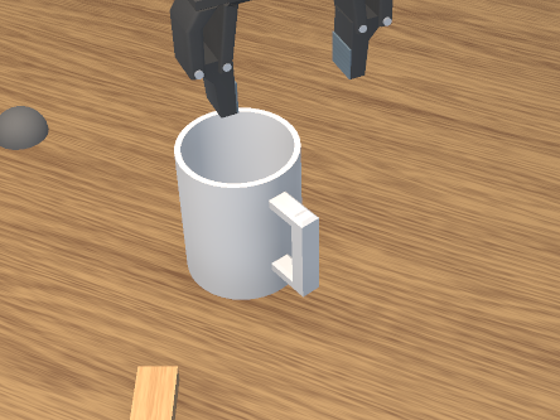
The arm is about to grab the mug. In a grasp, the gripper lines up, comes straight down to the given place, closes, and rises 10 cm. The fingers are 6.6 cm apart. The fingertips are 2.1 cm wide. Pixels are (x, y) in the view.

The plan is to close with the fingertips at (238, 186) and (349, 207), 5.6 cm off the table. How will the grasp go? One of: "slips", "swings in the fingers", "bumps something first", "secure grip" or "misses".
secure grip
